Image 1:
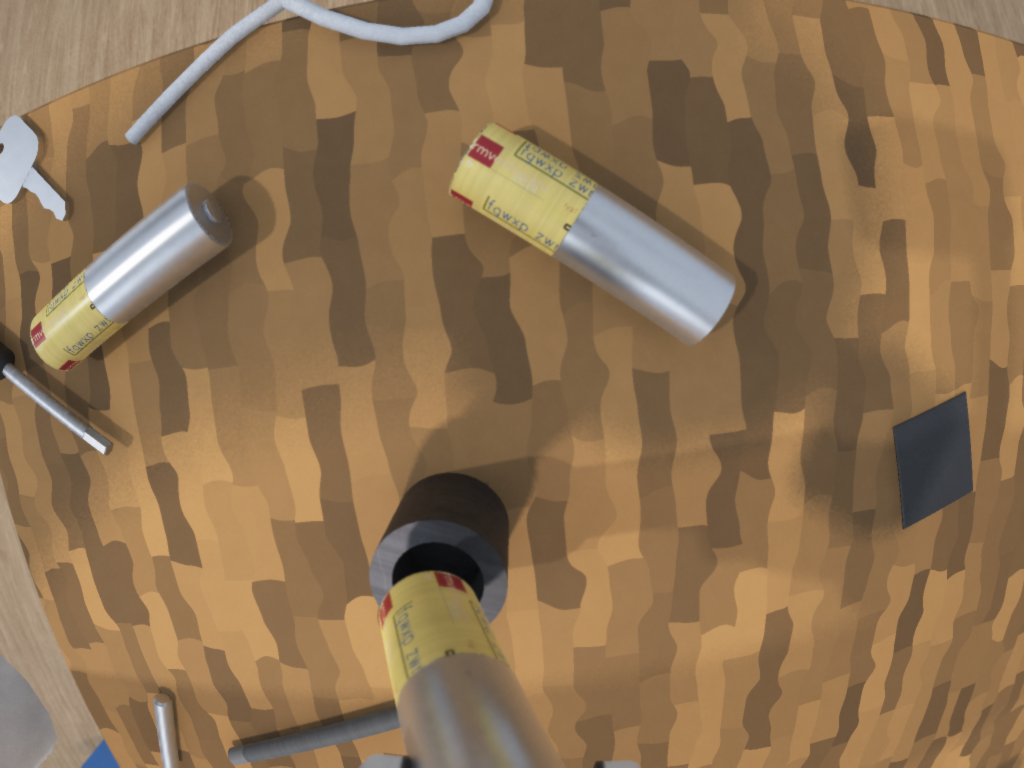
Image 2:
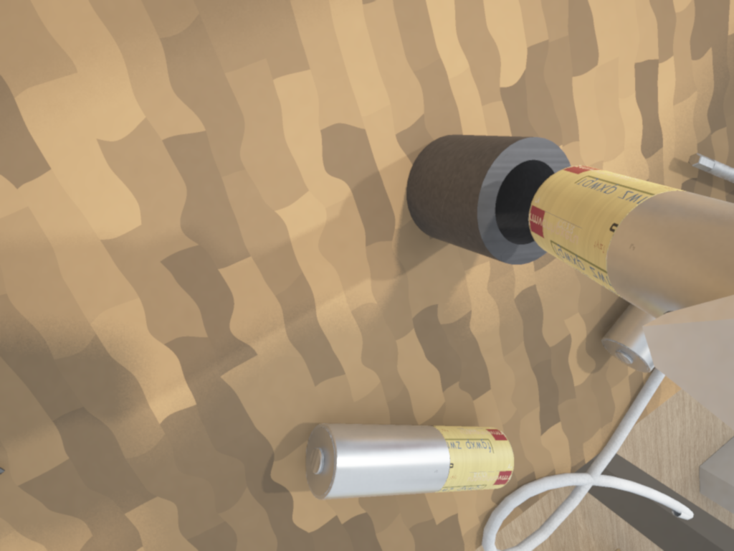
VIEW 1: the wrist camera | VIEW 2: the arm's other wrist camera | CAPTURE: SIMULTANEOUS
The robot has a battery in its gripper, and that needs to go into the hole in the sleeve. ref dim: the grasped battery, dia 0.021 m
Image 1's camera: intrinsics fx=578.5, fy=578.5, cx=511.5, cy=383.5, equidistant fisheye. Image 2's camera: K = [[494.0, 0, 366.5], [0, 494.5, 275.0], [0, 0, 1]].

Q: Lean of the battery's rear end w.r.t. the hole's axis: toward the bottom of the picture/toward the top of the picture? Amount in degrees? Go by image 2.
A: 7° down

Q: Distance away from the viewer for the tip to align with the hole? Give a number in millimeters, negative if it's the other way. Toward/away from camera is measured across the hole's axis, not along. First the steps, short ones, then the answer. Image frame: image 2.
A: Image 2: tip at x=570, y=211, hole at x=528, y=203
Image 1: tip at x=429, y=613, hole at x=437, y=583
Let g be the gap along the axis, d the offset away from image 2's camera, and s the offset downward in image 2
s ≈ 0.1 mm
In image 2 it looks 9.6 mm out along the axis: 0.71 g + 0.7 d = 9.6
In image 1 it looks -0.2 mm across the axis (right is positive): -0.98 d + 0.19 s = -0.2
Solving: g = 13.3 mm, d = 0.2 mm
=> -0.2

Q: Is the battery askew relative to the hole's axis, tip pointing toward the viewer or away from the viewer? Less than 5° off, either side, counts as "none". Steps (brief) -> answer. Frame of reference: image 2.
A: If it were straight, the battery would be seen about 50° from end-on
It's seen about 34° from end-on
Its rear end leans 50 - 34 = 16° toward the viewer, so its tip points away from the viewer
=> Away
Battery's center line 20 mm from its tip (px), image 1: x=448, y=670
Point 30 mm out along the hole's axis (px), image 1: x=418, y=661
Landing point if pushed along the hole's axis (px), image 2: x=528, y=203
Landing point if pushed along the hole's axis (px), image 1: x=436, y=583
